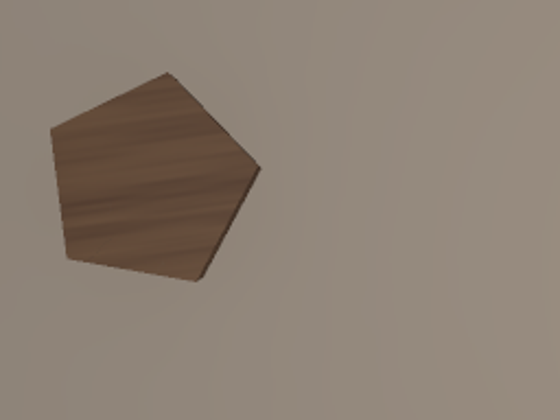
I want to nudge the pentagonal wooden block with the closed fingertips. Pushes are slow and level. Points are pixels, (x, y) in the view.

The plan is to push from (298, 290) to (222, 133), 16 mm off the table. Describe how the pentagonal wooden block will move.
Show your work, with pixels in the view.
In the view, it goes mostly up.
The center of mass is at (152, 182).
The push's line passes right of the center of mass.
Pushing up, right of the center of mass, turns it counterclockwise.
Answer: It slides, and turns counterclockwise by about 40° (seen from above).
